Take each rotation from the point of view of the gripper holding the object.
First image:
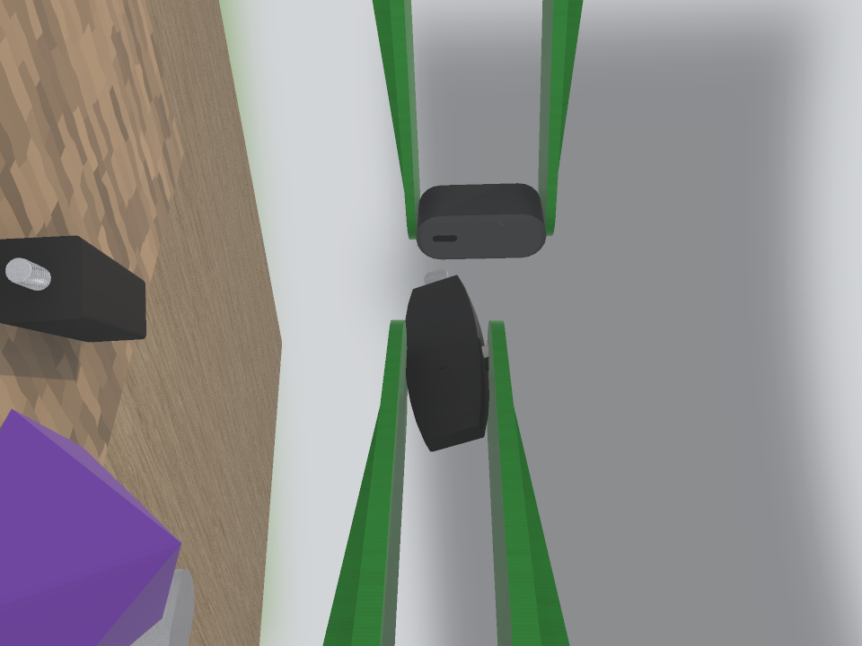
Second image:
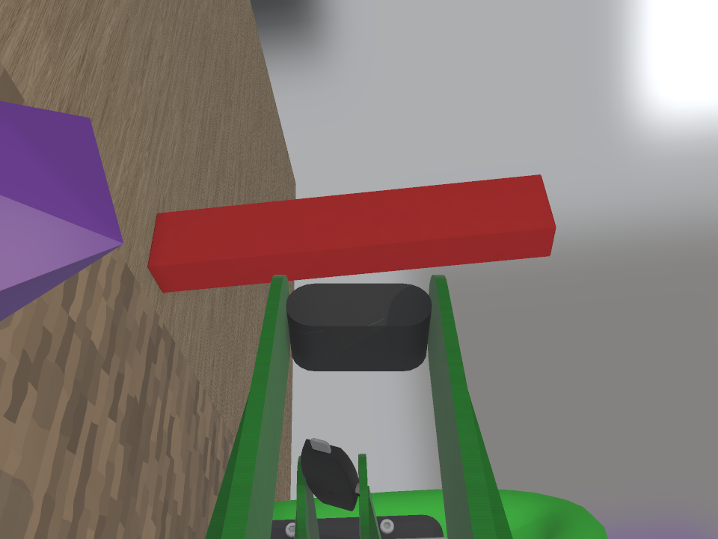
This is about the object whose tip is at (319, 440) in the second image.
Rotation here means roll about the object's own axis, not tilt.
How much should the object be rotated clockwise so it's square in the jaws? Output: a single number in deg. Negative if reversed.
19.3
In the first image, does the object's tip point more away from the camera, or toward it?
away
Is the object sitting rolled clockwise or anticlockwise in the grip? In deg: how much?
anticlockwise, 19.3°
